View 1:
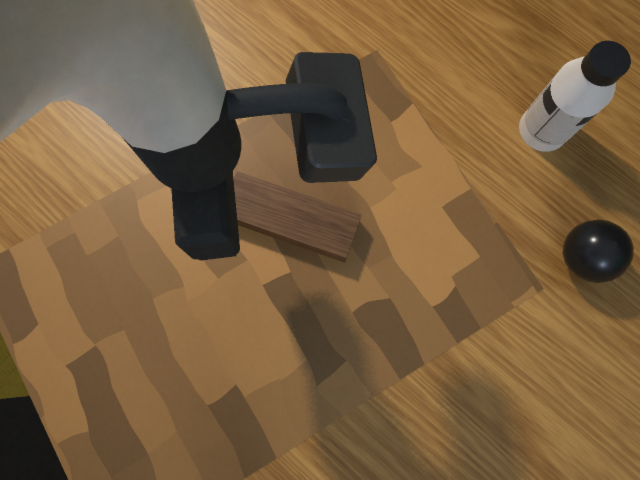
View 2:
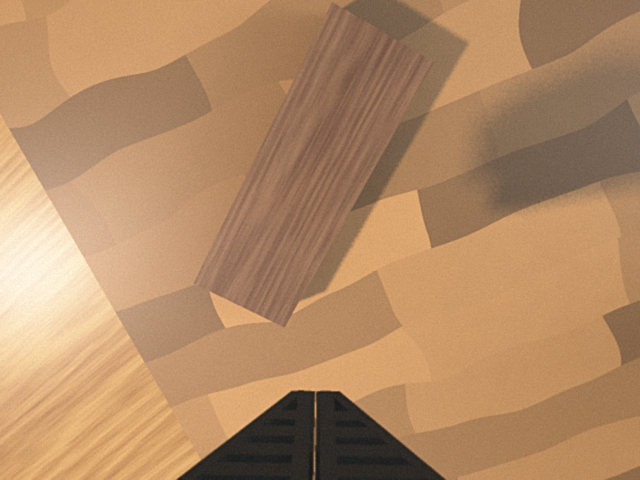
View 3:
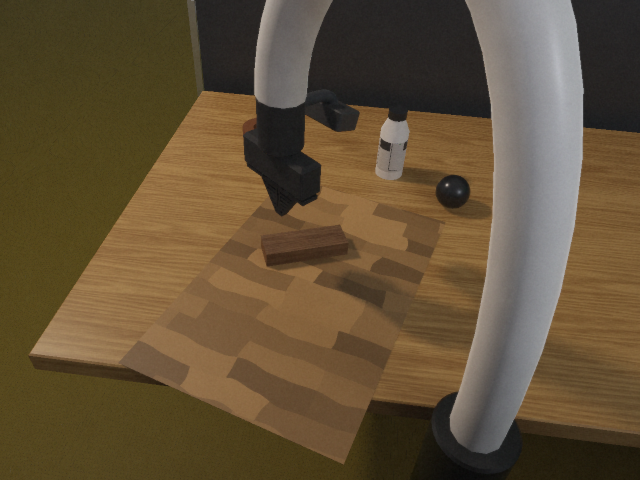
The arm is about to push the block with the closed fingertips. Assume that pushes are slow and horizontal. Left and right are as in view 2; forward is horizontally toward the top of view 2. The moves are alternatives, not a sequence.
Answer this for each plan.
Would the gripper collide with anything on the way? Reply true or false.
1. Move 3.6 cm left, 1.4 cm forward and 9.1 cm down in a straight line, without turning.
true
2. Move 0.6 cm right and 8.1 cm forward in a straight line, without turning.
false
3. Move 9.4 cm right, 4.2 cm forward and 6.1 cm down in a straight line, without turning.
false
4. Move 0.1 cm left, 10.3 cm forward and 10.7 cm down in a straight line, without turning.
true
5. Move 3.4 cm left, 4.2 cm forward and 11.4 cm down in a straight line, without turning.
true
